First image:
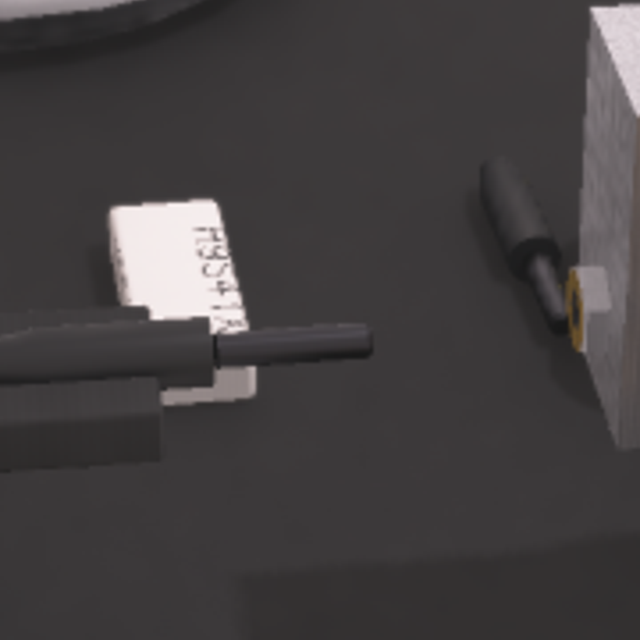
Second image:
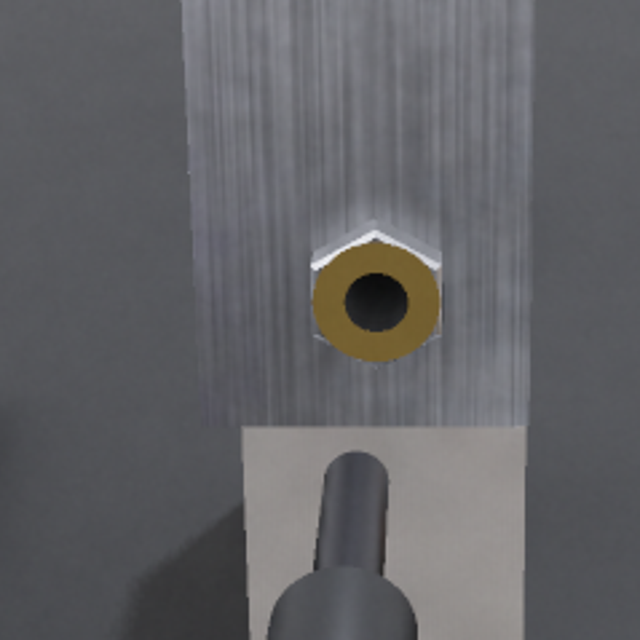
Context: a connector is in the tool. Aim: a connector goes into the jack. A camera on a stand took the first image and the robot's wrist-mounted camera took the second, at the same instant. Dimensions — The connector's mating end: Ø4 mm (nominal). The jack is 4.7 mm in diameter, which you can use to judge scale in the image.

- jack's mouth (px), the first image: (575, 309)
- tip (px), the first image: (371, 340)
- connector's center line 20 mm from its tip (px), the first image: (193, 352)
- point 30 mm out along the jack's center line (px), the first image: (310, 327)
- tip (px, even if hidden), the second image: (356, 476)
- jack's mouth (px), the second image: (376, 302)
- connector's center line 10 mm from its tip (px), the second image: (349, 556)
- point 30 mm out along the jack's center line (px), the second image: (356, 492)
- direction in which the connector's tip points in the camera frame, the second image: [-0.01, -0.31, 0.95]
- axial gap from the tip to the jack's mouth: 23 mm
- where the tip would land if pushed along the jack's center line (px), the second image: (371, 333)
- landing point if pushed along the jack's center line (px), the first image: (573, 326)

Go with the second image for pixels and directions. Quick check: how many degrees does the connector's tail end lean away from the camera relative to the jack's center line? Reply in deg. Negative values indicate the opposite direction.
0

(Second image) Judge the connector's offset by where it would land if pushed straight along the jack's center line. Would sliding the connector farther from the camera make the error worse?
Yes

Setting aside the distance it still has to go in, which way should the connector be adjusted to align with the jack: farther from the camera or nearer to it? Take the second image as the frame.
Nearer

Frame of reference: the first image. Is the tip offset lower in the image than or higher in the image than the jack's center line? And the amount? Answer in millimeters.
lower, 2 mm

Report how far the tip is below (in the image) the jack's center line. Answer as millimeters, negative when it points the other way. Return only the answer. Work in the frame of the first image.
2
